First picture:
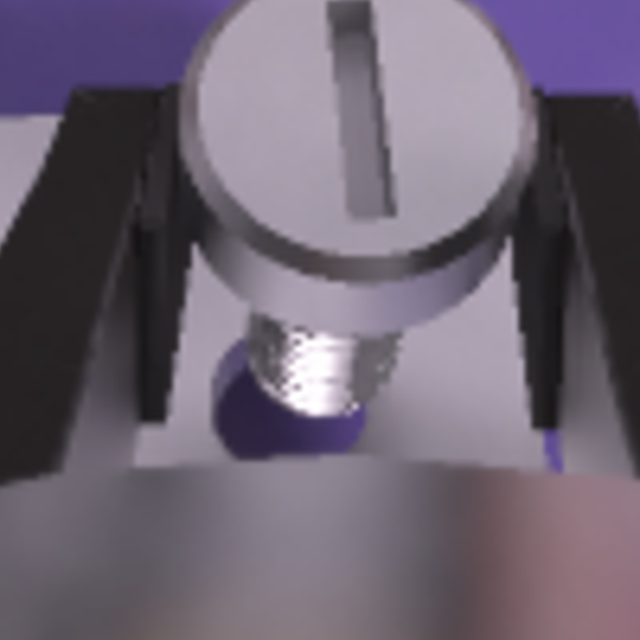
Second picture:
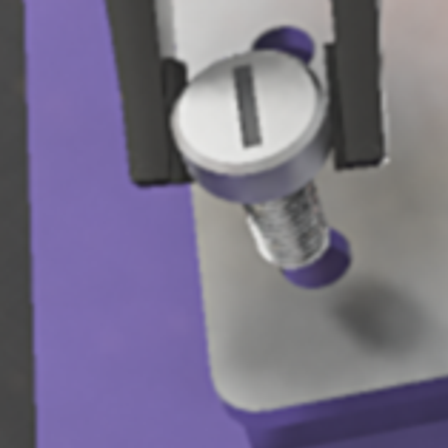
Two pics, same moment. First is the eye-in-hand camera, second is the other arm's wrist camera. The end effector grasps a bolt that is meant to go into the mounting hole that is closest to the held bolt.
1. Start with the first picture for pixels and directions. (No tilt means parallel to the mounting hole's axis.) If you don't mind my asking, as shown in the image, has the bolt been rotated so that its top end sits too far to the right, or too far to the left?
Its top end sits 4° too far to the right.

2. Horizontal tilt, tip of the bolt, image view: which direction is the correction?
Right

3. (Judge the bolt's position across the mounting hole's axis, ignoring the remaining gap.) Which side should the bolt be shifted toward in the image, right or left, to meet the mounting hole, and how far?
Left, 2.7 mm

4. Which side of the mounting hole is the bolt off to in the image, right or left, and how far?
Right, 2.7 mm

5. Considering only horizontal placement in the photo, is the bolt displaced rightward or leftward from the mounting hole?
It's displaced rightward.

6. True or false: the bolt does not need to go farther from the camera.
True

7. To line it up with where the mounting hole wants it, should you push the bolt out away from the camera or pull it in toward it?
Pull in

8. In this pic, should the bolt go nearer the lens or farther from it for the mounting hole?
Nearer
